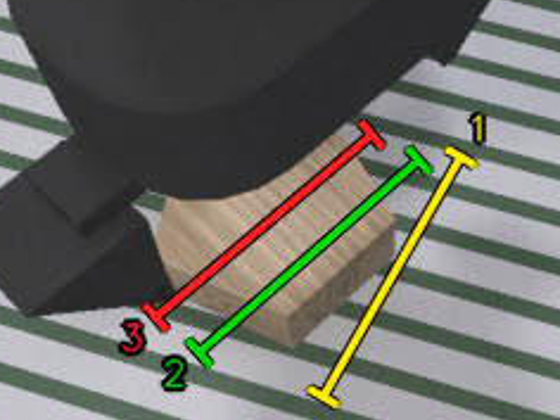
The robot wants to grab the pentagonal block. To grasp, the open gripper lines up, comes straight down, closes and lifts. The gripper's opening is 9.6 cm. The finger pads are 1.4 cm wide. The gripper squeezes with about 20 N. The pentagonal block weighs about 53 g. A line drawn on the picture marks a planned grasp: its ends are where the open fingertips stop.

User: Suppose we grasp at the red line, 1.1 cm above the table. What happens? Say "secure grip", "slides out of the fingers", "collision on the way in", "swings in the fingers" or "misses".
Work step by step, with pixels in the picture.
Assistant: Open fingertips: [155, 317] and [371, 134]
Way in: clear.
The fingers overlap it by 1.3 cm from their tips.
Width at the pads: 7.3 cm
Once gripped, the pads press on it about 20° from head-on.
Weight: about 53 g
Center of mass: [273, 223], 0.2 cm horizontally from the middle of where it's gripped
The pads can hold that.
Answer: secure grip
